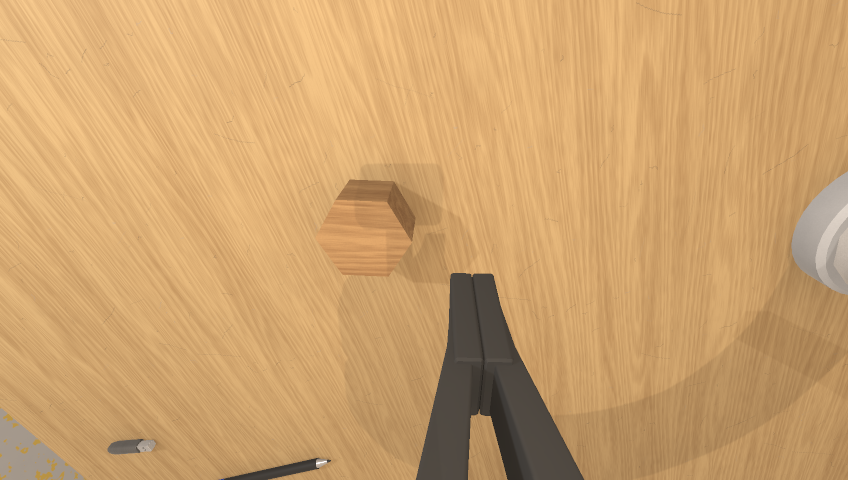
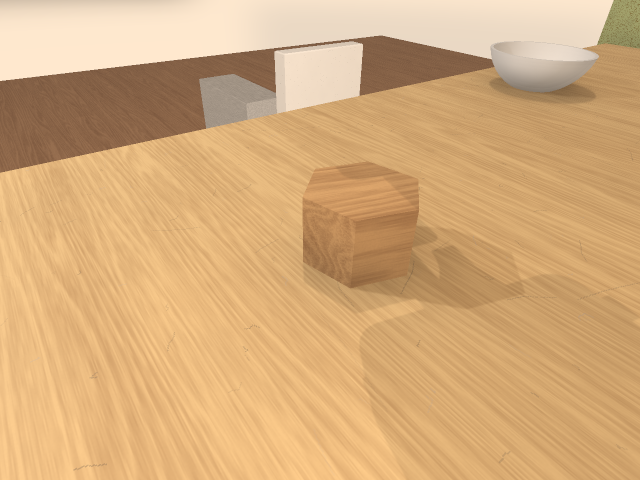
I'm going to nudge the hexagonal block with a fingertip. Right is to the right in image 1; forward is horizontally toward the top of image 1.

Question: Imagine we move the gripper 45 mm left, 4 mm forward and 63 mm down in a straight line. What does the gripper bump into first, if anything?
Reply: Nothing
